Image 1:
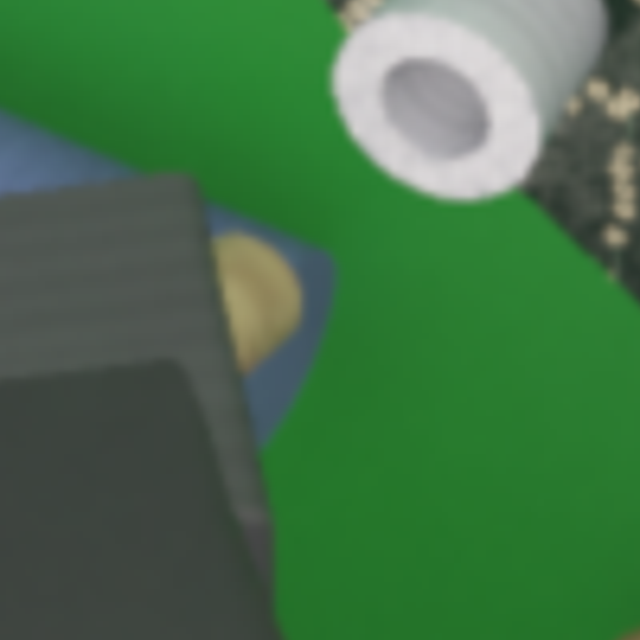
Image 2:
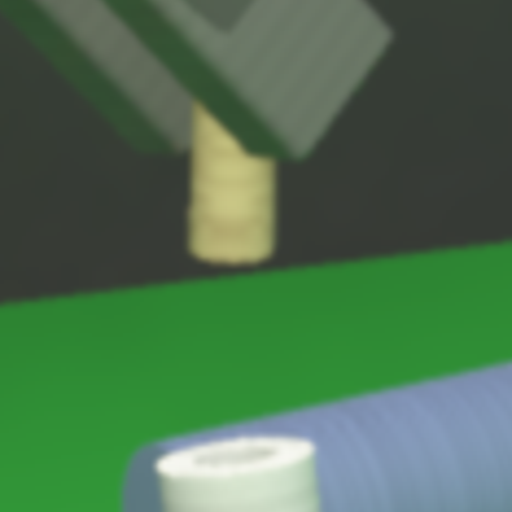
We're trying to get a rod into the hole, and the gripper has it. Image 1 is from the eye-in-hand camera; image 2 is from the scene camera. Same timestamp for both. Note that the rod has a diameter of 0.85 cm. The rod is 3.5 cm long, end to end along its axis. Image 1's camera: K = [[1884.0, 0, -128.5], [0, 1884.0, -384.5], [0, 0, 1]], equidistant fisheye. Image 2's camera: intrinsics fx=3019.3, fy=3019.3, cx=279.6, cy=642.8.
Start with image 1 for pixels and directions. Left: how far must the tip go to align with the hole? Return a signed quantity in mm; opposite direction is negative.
-2.5
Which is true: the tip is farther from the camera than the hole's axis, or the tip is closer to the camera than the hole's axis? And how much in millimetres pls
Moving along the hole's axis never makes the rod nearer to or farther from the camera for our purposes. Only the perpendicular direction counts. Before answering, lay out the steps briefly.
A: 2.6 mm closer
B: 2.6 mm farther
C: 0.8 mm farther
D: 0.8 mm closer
Image 1: tip at (247, 290), hole at (434, 108)
Image 2: tip at (231, 249), hole at (235, 456)
Let g be the gap along the axis, d the offset away from image 1's camera, and s the offset to the right in image 1
s ≈ -2.5 mm
In image 1 it looks 17.1 mm out along the axis: 0.71 g + 0.71 d + 0.01 s = 17.1
In image 2 it looks 21.6 mm out along the axis: 0.98 g + 0.2 d - 0.01 s = 21.6
Solving: g = 21.5 mm, d = 2.6 mm
Answer: B
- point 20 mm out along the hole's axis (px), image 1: (303, 280)
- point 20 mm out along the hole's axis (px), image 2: (212, 269)
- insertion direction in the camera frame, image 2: [0.12, 0.96, 0.26]
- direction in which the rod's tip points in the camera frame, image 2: [-0.02, 0.91, 0.41]
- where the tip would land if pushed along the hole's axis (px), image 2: (256, 448)
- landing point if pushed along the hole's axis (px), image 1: (392, 109)
